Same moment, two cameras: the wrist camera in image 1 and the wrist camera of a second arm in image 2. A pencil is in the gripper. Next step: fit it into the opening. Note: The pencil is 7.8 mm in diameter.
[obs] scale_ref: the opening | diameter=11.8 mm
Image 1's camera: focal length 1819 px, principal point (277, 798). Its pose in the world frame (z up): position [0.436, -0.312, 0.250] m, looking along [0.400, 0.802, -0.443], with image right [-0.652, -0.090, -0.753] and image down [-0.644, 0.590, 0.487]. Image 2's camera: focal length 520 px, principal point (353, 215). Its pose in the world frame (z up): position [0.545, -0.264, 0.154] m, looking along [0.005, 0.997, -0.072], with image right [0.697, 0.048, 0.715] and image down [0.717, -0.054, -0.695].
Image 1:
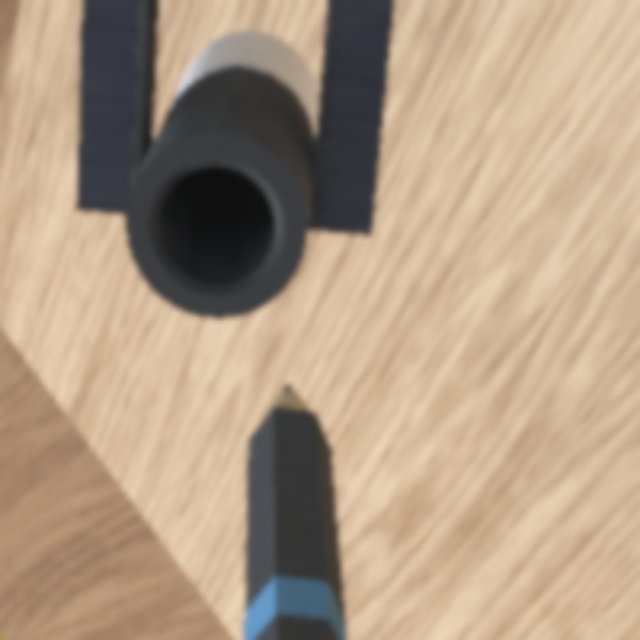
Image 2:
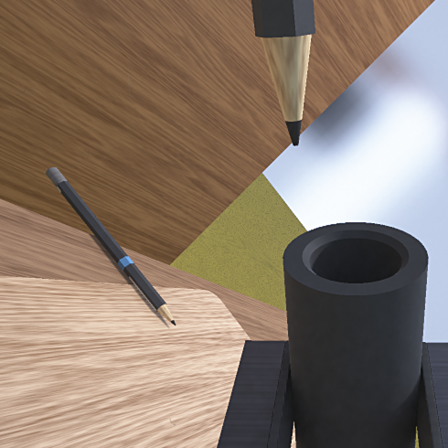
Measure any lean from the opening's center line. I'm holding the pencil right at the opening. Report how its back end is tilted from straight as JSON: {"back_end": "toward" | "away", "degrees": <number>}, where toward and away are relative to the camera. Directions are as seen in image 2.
{"back_end": "away", "degrees": 2}

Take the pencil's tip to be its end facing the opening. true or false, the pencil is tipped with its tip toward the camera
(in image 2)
true

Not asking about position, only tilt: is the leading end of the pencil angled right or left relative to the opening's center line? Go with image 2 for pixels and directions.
Right

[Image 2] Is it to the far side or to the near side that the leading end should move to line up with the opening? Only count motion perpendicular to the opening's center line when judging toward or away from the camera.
Near side

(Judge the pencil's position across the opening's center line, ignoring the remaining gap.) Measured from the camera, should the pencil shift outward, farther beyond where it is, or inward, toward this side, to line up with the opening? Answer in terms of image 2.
Inward
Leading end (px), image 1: (288, 387)
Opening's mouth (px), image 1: (216, 228)
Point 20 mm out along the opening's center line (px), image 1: (202, 281)
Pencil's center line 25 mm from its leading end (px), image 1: (291, 489)
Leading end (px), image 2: (295, 145)
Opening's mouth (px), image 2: (355, 254)
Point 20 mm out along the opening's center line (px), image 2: (355, 96)
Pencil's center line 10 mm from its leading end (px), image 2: (288, 71)
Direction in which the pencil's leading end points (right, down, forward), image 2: [0.05, 0.91, 0.40]
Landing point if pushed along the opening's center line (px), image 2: (299, 212)
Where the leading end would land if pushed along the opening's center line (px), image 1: (291, 355)
